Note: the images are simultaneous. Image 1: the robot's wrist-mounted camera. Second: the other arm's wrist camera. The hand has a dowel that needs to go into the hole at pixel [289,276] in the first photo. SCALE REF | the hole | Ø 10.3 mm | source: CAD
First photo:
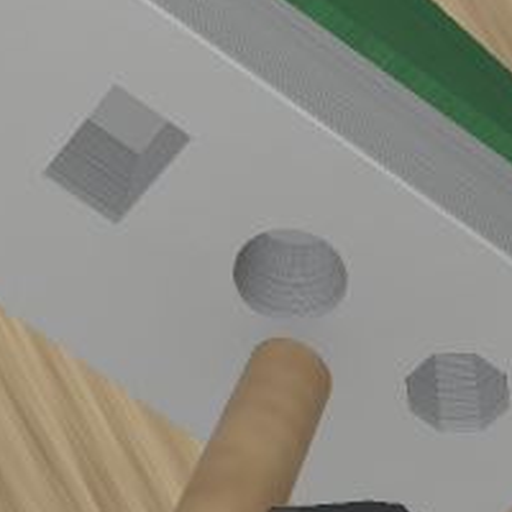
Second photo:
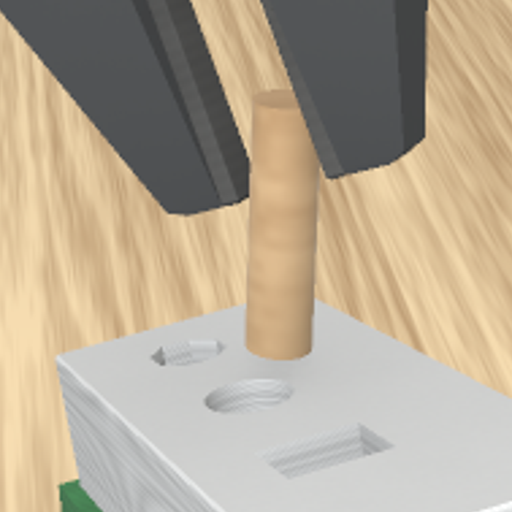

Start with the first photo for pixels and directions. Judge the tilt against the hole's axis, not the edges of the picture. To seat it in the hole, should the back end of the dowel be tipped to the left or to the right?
right

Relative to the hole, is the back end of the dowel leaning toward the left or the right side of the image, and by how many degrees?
Toward the left side, 13 degrees

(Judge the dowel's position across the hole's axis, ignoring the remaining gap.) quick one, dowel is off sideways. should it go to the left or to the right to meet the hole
to the left

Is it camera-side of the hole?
No.
